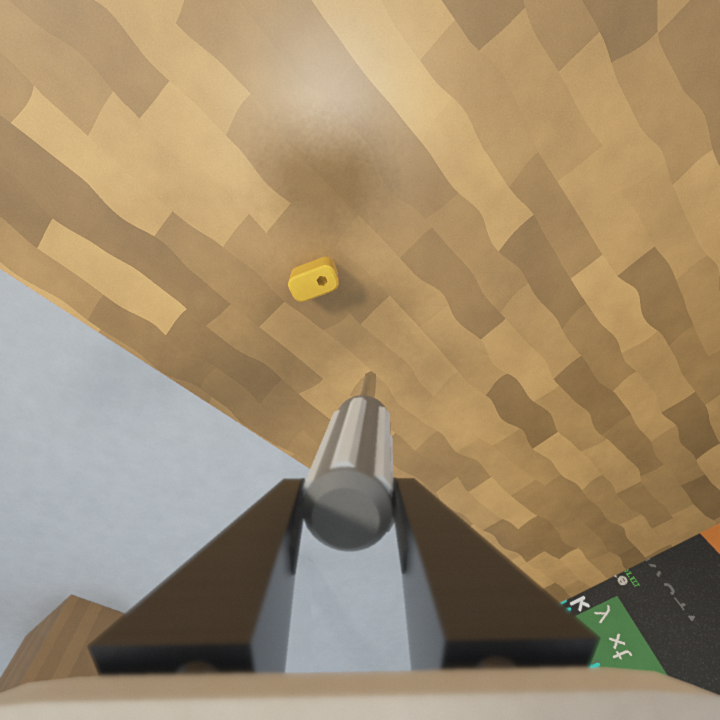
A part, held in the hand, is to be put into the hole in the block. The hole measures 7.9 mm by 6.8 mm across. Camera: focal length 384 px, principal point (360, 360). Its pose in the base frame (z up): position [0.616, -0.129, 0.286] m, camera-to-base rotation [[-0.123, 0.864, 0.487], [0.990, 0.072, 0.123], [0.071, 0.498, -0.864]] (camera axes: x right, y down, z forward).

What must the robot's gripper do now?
Tilt the part's back end 7° right and 19° farther from the camera, pivoting on its tip. Twist it 21° counterclockwise, as seen from its back end. Move the part 26.0 mm left and 38.6 mm closer to the camera. Then guide it straight in.
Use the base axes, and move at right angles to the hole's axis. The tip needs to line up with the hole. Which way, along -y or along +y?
-y
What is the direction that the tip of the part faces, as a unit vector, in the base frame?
[0.30, 0.18, -0.94]
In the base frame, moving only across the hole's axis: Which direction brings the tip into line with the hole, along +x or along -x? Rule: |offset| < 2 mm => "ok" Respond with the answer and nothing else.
-x
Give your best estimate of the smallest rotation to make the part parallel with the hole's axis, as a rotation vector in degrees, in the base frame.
[-10, 17, 0]
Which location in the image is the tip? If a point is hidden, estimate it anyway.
(370, 376)
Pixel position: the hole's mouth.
(322, 280)
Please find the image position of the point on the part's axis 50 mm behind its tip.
(366, 402)
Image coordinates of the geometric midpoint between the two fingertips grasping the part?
(349, 489)
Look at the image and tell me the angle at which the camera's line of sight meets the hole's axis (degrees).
18°
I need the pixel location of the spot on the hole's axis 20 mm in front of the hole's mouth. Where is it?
(321, 290)
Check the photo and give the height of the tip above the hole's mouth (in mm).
69.4 mm
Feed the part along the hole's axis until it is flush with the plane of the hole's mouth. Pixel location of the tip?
(361, 327)
